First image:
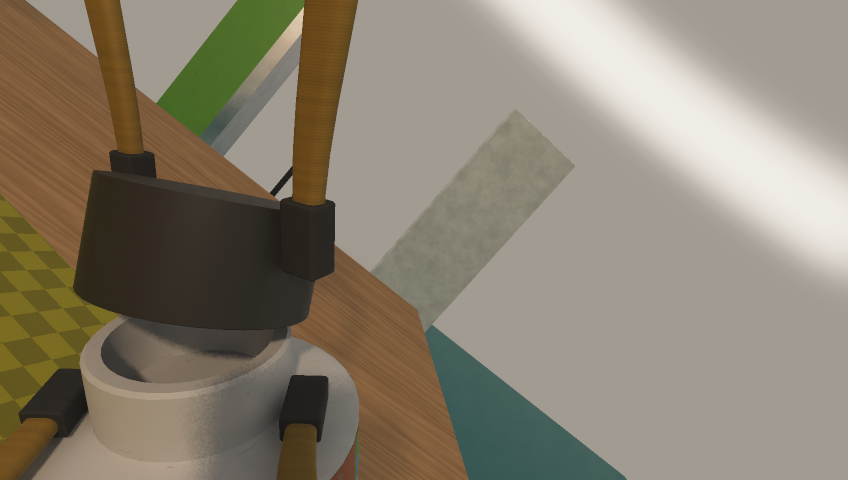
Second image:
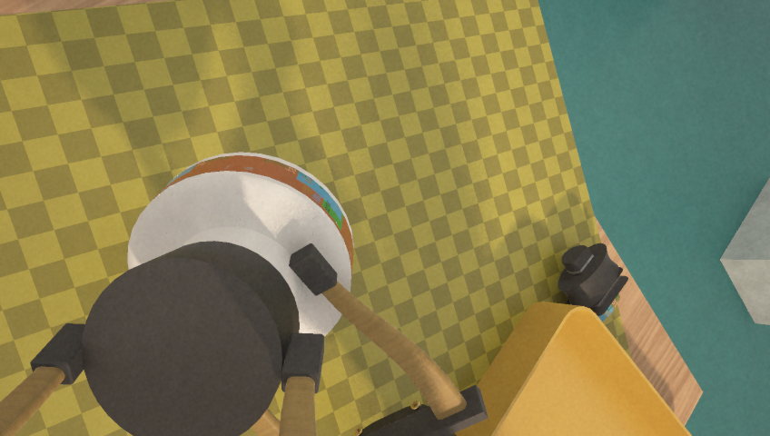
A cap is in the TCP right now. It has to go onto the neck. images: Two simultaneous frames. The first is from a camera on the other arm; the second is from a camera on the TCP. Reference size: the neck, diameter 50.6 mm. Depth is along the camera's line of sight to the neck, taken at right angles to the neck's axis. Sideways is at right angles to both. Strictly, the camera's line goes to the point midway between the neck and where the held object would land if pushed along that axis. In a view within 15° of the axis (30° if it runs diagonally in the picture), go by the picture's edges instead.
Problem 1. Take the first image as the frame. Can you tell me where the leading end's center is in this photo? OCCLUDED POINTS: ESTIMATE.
(199, 298)

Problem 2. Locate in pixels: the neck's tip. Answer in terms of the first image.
(191, 335)

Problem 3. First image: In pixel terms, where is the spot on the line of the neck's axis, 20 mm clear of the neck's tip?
(184, 265)

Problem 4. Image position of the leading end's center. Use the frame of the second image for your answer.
(216, 323)

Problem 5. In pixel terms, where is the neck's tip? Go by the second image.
(224, 313)

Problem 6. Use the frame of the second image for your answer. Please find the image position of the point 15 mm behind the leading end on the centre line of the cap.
(199, 339)

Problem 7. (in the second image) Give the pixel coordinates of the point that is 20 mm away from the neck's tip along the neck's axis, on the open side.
(207, 352)

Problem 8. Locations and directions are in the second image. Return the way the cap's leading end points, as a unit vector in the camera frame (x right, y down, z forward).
[0.01, -0.12, 0.99]

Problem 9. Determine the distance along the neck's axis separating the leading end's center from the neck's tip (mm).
10

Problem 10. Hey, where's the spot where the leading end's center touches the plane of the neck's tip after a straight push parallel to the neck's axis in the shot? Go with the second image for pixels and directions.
(223, 306)

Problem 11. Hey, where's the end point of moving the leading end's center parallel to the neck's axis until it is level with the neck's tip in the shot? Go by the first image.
(202, 330)

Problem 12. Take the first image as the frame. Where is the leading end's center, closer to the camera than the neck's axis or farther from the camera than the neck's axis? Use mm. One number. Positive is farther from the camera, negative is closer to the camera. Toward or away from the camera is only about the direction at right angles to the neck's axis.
2

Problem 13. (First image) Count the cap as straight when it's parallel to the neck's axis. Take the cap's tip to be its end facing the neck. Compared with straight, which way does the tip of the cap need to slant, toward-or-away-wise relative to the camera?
Away from the camera

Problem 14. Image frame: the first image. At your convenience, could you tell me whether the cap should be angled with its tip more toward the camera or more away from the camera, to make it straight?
Away

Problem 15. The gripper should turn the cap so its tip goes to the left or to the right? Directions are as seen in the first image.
So the tip goes to the right.

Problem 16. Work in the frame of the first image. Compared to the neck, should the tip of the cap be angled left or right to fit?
Right.
